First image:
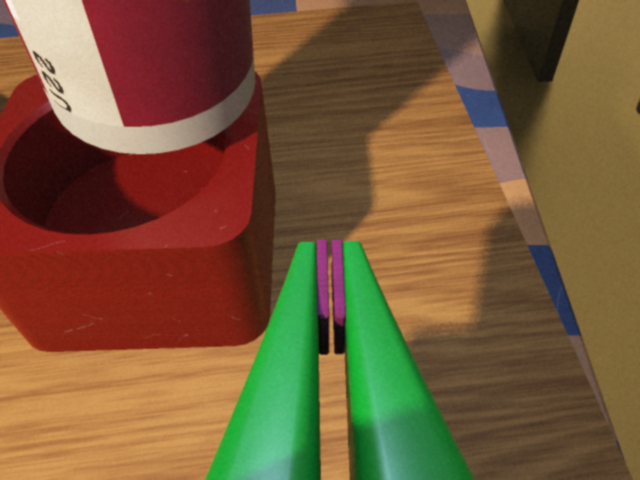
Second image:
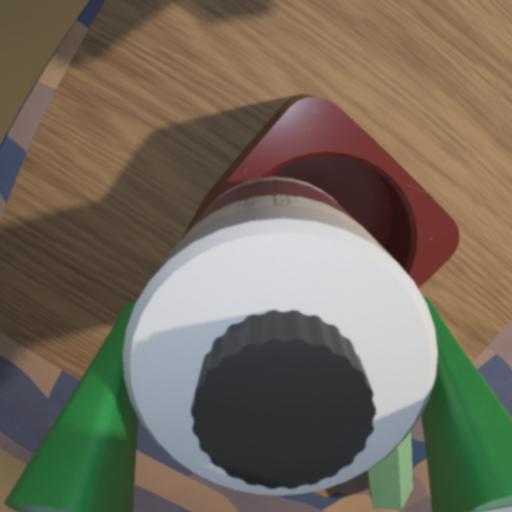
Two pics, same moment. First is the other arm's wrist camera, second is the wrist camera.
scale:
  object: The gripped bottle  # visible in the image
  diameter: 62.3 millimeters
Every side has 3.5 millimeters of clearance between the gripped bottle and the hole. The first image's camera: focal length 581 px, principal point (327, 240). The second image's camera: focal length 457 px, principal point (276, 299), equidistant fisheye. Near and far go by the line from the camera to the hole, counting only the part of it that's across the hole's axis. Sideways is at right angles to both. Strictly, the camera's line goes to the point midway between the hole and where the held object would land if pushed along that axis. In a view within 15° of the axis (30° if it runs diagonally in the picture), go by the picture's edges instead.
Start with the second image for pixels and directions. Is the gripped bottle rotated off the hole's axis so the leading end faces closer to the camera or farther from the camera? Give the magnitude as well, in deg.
6.2° farther
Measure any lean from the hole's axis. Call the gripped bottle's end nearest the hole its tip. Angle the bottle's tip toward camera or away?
toward
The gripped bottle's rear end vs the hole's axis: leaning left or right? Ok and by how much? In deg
1.5° right
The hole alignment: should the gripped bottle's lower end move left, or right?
right
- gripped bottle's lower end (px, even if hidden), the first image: (156, 84)
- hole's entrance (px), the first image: (115, 145)
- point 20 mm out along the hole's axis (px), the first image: (94, 93)
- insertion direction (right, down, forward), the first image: [0.02, 0.63, 0.78]
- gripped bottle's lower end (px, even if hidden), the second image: (274, 263)
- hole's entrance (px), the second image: (325, 246)
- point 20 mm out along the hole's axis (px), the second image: (332, 266)
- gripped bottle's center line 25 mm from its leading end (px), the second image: (275, 285)
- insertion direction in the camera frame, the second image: [-0.01, -0.45, 0.89]
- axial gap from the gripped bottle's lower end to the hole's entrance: 12.0 mm
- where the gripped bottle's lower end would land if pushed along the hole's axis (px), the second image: (274, 251)
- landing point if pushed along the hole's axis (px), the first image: (165, 115)
